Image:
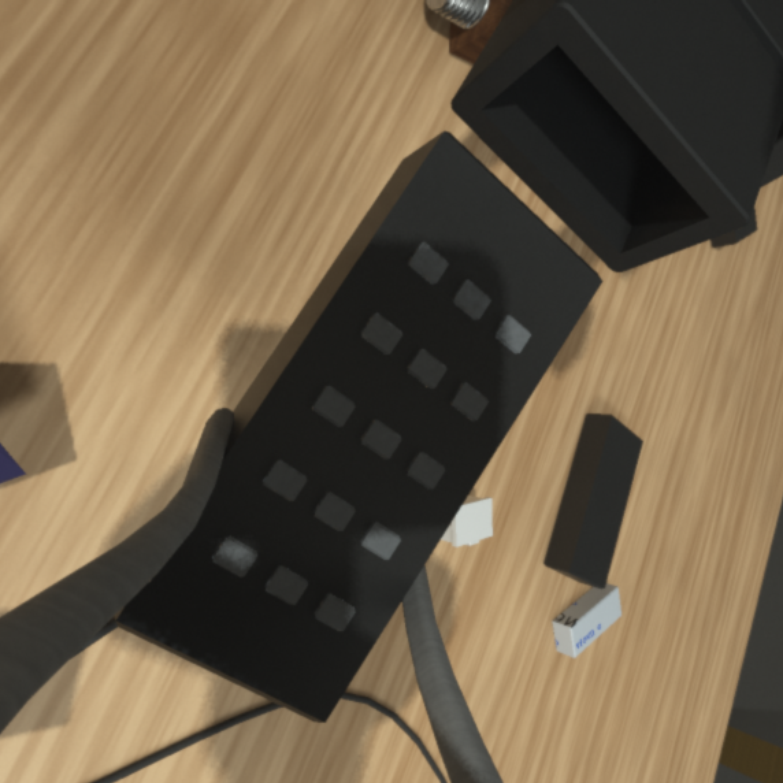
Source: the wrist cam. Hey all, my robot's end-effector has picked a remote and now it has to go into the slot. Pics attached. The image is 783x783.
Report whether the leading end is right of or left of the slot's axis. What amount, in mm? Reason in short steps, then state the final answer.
Leading end at (504, 214), slot at (593, 162)
Gap along the axis ≈ 14.4 mm
Pushed straight in, it lands at (536, 152)
Its miss has a component of 55.4 px left
Scale that way ≈ 6.24 px/mm
Offset = 55.4 / 6.24 = 8.9 mm
Answer: 8.9 mm left
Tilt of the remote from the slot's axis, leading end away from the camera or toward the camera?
Toward
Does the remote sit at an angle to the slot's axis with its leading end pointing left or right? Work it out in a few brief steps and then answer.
Leading end at (504, 214)
50 mm back along its center line: (330, 481)
If it were straight, that would be at (362, 488)
The difference has a component of 39.2 px left
At about 7.12 px/mm, that's 39.2 / 7.12 = 5.5 mm
Its tail end leans asin(5.5 / 50) = 6° that way, so its leading end points right
Answer: Right
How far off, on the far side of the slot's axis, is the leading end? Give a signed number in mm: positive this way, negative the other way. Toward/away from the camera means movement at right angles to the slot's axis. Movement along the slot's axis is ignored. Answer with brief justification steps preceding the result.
Leading end at (504, 214), slot at (593, 162)
Gap along the axis ≈ 14.4 mm
Pushed straight in, it lands at (536, 152)
Its miss has a component of 11.5 px away from the camera
Scale that way ≈ 5.2 px/mm
Offset = 11.5 / 5.2 = 2.2 mm
Answer: 2.2
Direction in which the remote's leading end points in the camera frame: [0.55, -0.83, 0.08]
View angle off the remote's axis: 62°
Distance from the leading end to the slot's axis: 9.1 mm
